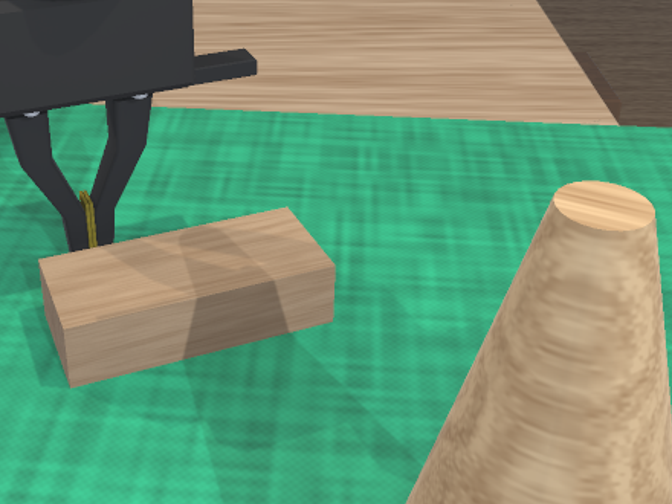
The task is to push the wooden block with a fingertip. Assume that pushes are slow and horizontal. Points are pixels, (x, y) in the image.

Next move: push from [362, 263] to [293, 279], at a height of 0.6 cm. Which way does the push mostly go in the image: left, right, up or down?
left

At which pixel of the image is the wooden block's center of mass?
[187, 290]

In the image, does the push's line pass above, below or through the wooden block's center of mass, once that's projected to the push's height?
Through it

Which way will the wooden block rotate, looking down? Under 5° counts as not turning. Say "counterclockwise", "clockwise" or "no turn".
no turn
